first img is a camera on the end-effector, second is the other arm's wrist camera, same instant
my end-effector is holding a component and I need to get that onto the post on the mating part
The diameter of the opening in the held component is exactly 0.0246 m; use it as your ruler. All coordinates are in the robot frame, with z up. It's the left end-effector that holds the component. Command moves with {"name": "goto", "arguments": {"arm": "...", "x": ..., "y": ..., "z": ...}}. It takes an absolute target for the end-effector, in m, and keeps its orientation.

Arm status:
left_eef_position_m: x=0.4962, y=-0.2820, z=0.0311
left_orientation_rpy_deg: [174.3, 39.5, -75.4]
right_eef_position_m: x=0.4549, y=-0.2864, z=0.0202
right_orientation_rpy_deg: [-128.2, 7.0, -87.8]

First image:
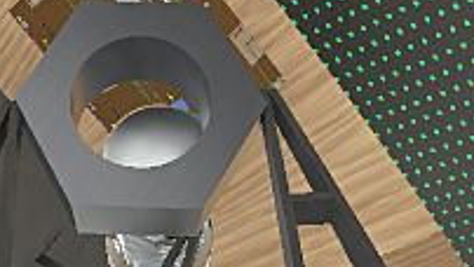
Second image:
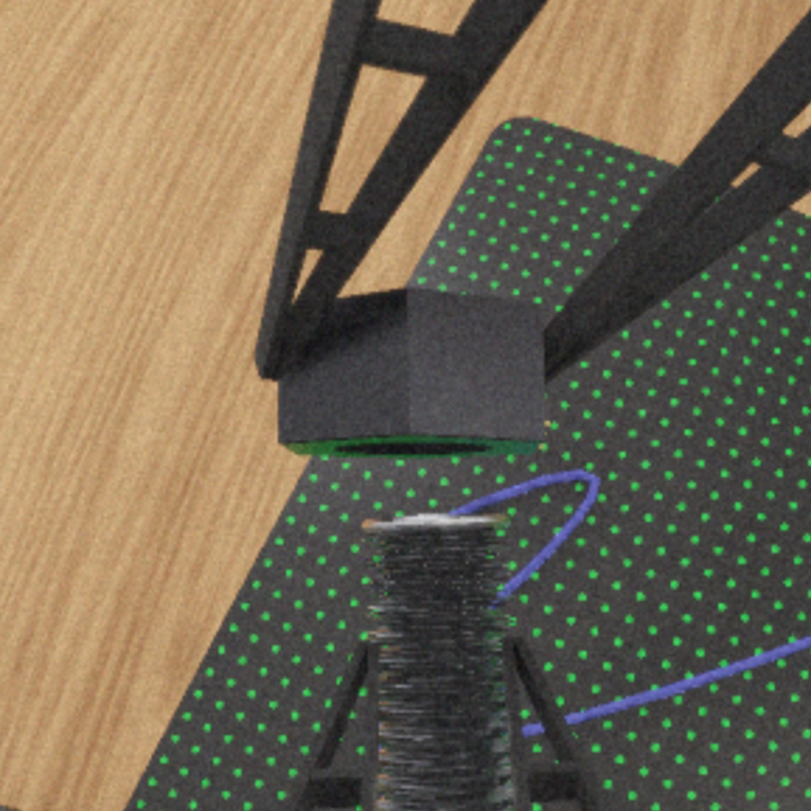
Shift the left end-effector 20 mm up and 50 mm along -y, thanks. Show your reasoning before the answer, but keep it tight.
Now at x=0.4962, y=-0.2820, z=0.0311
Move by x=0.0000, y=-0.0500, z=0.0200
x: 0.4962 + 0.0000 = 0.4962
y: -0.2820 - 0.0500 = -0.3320
z: 0.0311 + 0.0200 = 0.0511
So: {"name": "goto", "arguments": {"arm": "left", "x": 0.4962, "y": -0.3320, "z": 0.0511}}
